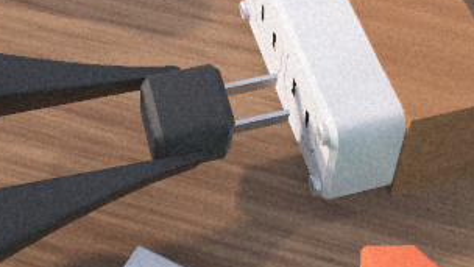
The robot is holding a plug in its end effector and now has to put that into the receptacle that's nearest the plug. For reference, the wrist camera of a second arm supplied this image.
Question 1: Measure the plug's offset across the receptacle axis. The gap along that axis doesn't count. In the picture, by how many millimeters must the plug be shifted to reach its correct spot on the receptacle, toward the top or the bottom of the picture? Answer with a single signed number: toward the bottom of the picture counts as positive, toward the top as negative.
+2.9 mm
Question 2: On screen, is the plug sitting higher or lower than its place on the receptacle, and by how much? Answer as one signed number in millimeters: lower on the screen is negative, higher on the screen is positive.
+2.9 mm
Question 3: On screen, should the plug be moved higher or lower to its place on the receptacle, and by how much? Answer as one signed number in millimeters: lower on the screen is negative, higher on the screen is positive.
-2.9 mm
